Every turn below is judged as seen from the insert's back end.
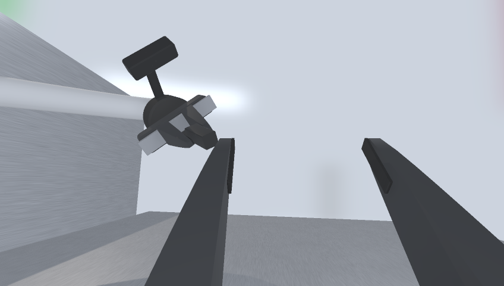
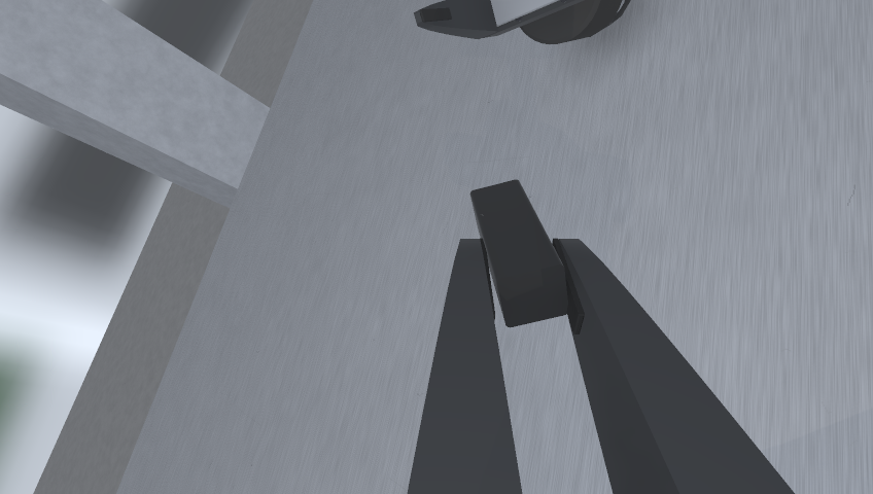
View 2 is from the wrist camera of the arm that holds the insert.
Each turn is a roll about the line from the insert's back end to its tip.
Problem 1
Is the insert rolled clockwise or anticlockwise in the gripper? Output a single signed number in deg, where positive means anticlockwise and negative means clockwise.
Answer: 13.6
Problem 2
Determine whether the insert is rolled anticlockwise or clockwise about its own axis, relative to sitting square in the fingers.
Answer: anticlockwise
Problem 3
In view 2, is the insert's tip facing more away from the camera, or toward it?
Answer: away
